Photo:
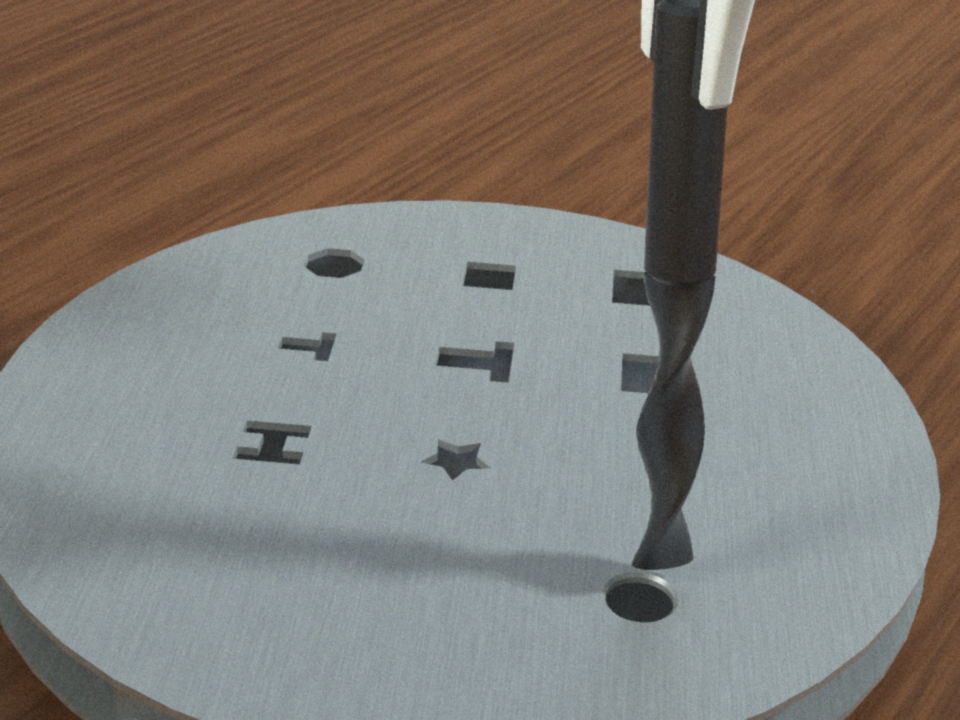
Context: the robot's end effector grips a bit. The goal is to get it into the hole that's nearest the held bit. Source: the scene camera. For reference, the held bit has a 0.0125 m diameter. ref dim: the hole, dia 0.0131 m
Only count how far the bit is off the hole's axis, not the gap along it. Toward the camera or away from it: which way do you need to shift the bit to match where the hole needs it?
Toward
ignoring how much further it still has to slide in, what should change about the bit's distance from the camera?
make it closer
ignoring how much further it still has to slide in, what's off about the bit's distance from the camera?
it's too far
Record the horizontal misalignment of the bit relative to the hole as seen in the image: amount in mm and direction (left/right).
3.4 mm right
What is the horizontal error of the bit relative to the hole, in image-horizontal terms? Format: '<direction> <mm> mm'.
right 3.4 mm
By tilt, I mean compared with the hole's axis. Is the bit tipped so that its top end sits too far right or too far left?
left
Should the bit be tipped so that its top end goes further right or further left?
right
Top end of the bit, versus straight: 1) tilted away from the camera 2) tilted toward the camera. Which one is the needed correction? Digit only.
2
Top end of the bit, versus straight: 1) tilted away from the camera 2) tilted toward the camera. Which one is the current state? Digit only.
1
